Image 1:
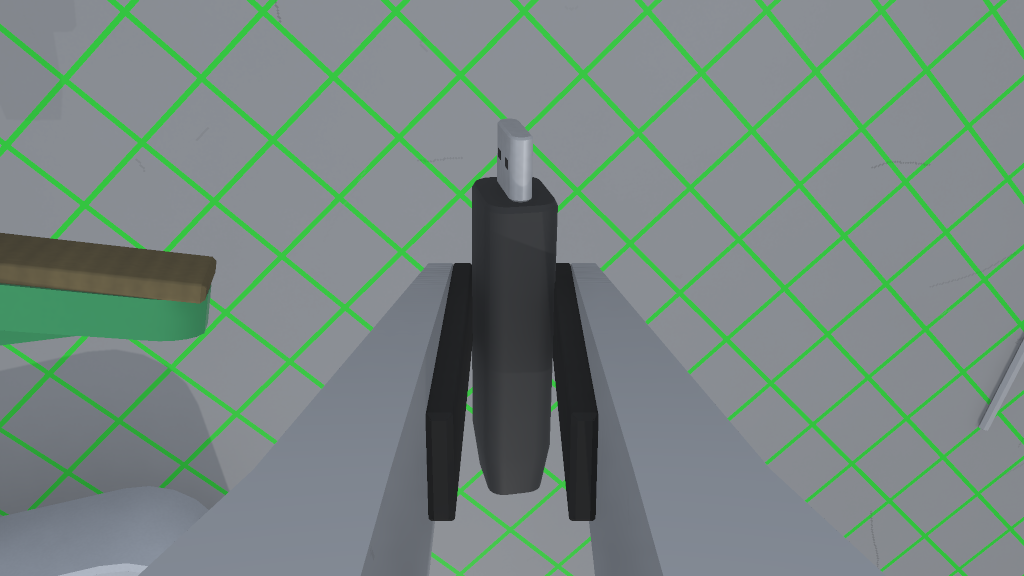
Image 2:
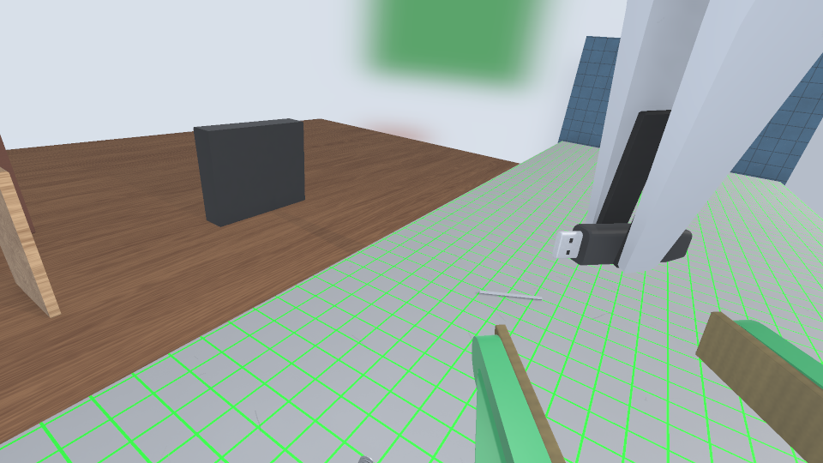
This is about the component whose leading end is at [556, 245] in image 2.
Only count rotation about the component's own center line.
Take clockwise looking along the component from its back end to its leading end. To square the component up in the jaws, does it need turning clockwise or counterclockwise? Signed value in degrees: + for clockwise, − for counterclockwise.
-13
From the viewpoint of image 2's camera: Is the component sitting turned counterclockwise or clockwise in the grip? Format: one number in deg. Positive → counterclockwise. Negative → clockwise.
13
